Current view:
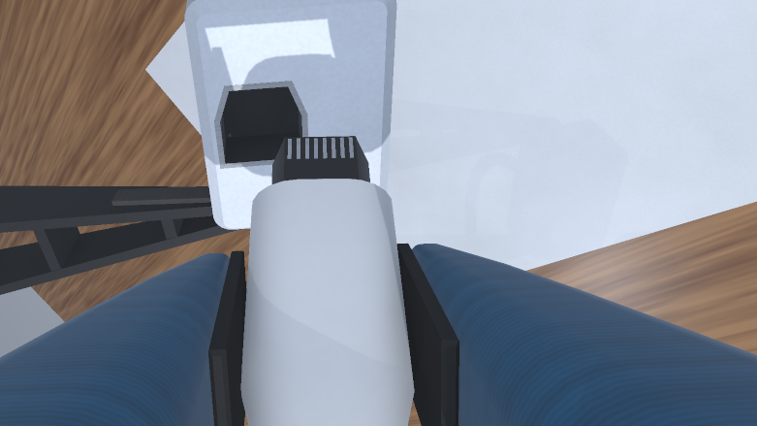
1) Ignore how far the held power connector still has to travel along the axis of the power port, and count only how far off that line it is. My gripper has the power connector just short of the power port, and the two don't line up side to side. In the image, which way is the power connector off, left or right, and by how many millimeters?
Right, 8 mm

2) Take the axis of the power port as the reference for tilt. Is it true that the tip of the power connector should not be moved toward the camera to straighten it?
Yes

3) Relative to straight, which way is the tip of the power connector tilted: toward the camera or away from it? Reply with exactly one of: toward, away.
toward

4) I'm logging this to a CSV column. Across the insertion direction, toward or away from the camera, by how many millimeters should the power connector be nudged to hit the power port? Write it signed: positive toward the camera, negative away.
-4

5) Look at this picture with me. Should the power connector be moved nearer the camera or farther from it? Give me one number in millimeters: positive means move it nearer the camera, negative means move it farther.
-4 mm

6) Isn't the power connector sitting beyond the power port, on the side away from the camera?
No

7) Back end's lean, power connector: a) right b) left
b

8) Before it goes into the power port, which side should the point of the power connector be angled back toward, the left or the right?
It should be angled back toward the left.
